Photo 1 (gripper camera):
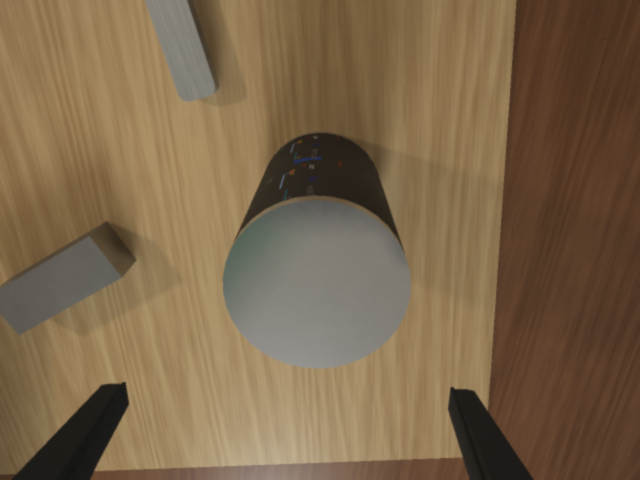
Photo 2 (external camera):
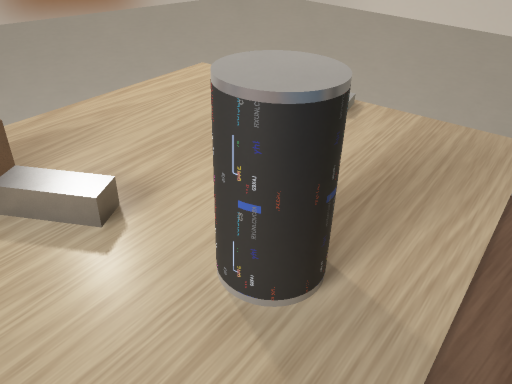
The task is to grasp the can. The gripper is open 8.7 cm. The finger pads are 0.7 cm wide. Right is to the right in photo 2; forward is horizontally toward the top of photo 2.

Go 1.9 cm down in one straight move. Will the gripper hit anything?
No
